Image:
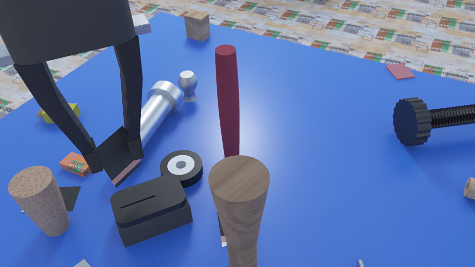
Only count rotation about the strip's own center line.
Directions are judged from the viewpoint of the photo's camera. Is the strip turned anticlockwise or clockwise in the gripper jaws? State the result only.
anticlockwise
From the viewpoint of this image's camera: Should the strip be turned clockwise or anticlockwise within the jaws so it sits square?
clockwise
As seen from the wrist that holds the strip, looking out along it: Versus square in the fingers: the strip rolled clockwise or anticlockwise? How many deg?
28 degrees anticlockwise
